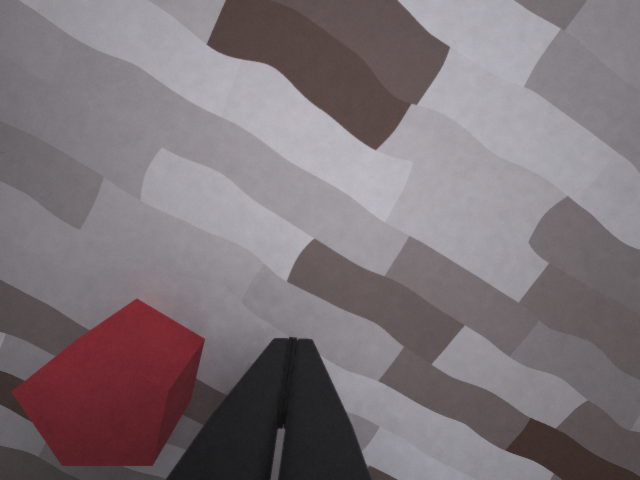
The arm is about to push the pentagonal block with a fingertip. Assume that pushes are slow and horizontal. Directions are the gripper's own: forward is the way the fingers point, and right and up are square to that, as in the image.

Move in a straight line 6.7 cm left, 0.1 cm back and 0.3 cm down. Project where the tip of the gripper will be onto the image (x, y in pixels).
(109, 347)

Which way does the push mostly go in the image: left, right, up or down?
left

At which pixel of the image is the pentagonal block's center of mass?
(124, 381)

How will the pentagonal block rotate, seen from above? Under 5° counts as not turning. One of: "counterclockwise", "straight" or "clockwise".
counterclockwise
